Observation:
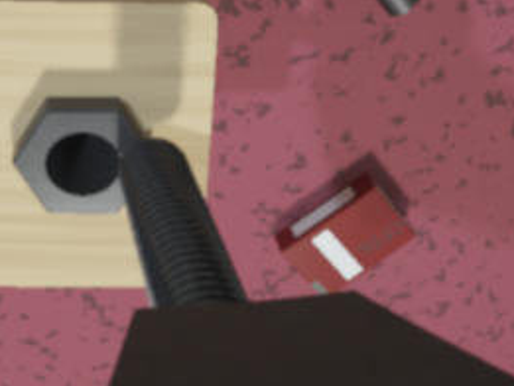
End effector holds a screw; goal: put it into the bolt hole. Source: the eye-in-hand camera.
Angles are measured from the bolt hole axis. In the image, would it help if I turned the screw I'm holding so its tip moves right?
Yes
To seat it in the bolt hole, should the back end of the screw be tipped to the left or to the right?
left
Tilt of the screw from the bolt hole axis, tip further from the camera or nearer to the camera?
further
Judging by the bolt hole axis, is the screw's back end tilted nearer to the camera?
yes
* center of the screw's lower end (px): [152, 167]
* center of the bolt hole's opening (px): [82, 165]
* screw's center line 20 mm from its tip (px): [176, 238]
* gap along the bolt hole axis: 2.3 mm
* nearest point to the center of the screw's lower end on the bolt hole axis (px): [83, 173]
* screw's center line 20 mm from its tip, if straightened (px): [168, 249]
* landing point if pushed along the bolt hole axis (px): [150, 159]
